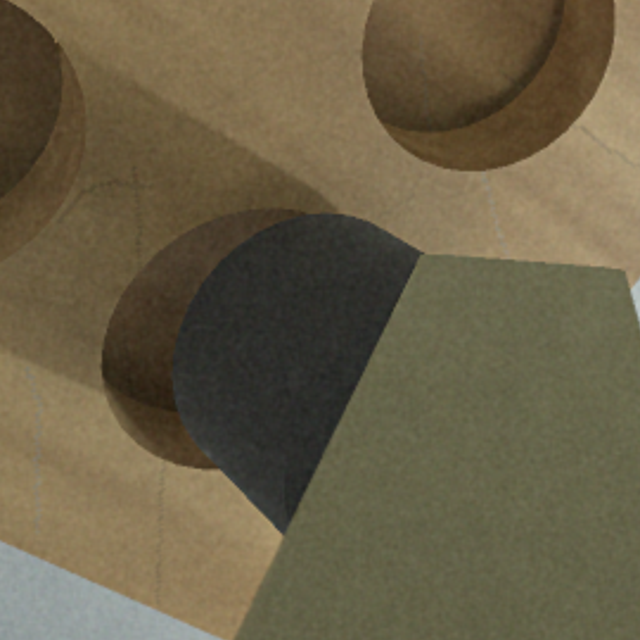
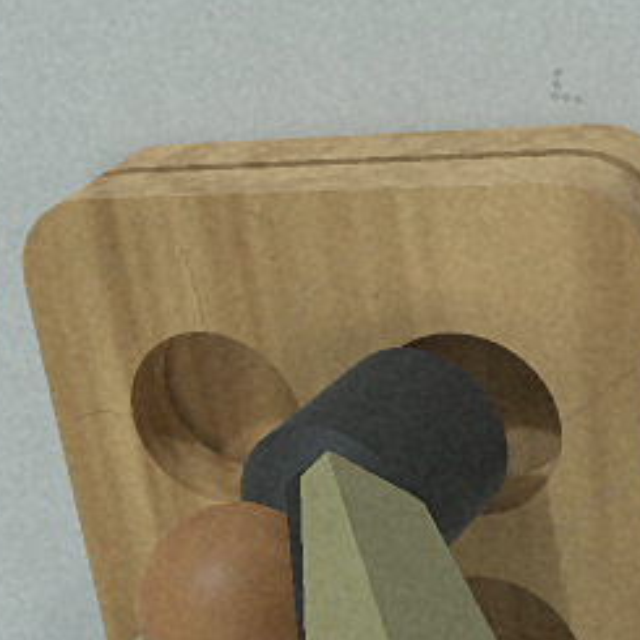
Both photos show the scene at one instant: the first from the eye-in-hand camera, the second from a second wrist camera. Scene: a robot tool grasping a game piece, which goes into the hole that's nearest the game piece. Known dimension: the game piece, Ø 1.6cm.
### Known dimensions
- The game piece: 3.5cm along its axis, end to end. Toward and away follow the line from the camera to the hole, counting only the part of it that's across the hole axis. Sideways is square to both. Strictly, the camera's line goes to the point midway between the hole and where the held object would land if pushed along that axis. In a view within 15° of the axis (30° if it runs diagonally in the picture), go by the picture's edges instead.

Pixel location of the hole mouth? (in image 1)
[249, 341]

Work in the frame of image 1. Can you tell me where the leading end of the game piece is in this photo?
[303, 344]

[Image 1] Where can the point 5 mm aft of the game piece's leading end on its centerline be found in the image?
[341, 373]

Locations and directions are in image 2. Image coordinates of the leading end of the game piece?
[422, 434]

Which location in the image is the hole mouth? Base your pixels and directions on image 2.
[462, 426]

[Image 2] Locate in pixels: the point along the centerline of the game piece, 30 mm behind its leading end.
[225, 615]

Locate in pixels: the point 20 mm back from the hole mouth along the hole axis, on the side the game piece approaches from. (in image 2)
[384, 542]

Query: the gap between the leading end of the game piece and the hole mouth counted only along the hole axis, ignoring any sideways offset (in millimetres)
3.5 mm

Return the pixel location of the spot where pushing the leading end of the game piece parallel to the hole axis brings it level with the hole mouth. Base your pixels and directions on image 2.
[434, 416]

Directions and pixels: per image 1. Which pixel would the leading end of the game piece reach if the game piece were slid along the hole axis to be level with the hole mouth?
[285, 317]

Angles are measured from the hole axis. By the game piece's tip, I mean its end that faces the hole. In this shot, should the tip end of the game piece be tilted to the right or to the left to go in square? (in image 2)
It should be tilted to the left.

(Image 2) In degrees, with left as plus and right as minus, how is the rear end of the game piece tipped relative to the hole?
+8°

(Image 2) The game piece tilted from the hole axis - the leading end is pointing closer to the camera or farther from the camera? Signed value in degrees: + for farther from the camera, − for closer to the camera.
-5

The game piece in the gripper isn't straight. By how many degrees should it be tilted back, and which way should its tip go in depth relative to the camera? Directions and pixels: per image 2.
5°, tip away from the camera
